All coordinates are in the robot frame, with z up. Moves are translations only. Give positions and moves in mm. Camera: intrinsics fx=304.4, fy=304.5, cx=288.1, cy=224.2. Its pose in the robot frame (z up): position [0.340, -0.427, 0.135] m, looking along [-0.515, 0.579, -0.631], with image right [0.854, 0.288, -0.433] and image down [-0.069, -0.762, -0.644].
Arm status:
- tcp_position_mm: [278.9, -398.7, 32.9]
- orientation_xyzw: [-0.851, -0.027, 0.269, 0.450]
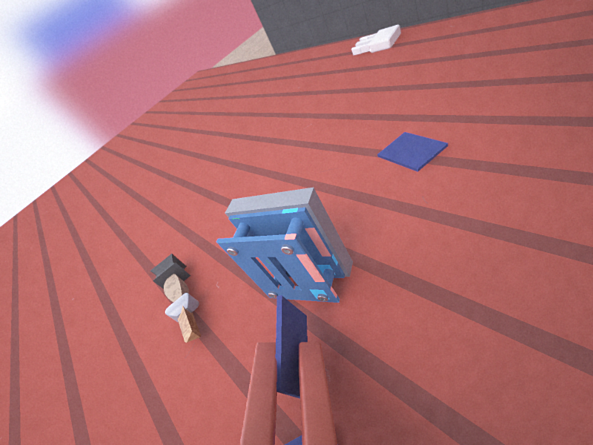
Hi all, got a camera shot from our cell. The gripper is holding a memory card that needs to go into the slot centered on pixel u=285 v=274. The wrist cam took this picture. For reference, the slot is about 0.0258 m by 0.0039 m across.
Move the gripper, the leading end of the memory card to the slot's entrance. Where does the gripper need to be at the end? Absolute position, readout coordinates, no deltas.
[274.4, -387.4, 38.6]
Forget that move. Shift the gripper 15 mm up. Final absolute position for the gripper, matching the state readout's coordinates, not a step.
[278.9, -398.7, 47.9]
